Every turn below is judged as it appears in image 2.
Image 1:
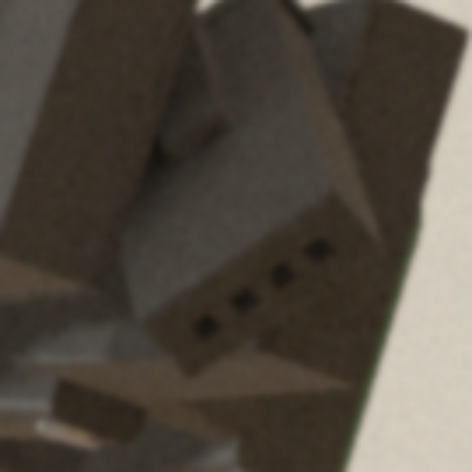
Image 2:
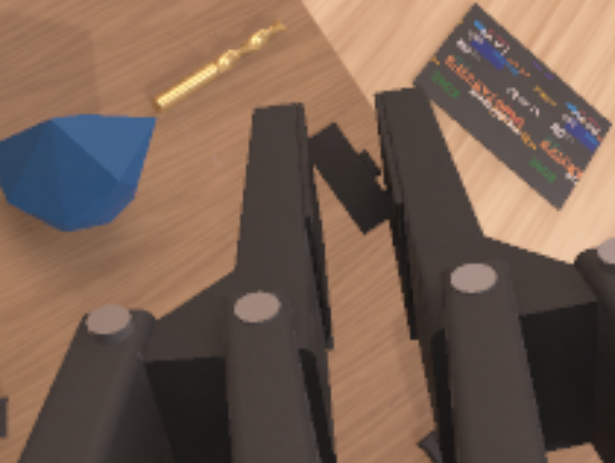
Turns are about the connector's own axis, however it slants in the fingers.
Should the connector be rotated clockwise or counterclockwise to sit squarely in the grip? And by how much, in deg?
Clockwise, 27°
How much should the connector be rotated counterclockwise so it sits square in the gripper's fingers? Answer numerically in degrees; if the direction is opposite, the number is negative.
-27
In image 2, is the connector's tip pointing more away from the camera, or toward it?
Away
